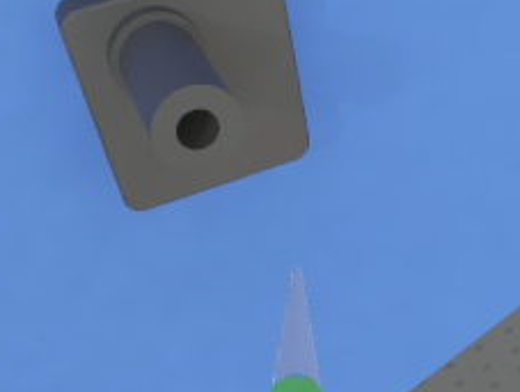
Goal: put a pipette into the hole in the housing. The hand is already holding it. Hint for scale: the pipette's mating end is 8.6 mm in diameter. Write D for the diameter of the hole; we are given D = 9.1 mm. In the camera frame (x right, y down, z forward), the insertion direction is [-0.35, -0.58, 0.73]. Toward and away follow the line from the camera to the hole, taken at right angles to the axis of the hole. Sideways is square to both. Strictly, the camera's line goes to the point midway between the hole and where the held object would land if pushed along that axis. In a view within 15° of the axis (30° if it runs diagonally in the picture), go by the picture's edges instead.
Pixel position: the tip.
[296, 269]
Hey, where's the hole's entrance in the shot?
[198, 129]
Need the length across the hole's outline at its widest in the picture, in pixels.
44
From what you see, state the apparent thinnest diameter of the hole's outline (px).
40
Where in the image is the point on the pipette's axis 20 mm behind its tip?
[296, 331]
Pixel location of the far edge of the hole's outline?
[207, 146]
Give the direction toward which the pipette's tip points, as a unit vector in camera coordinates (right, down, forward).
[-0.01, -0.60, 0.80]
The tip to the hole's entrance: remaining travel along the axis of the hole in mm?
21.8 mm
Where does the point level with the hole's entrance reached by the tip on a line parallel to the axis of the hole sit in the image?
[264, 215]
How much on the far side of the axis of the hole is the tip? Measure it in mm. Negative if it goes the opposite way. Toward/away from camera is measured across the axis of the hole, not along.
27.2
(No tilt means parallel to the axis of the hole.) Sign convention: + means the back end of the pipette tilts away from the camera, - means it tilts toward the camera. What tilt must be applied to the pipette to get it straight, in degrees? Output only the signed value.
+9
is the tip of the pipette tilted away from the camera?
yes
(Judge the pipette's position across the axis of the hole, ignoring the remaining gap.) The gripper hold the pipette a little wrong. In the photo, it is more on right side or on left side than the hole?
Right side
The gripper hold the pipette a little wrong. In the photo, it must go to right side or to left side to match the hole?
Left side
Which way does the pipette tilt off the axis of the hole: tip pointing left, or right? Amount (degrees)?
18° right
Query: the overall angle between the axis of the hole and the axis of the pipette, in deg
20
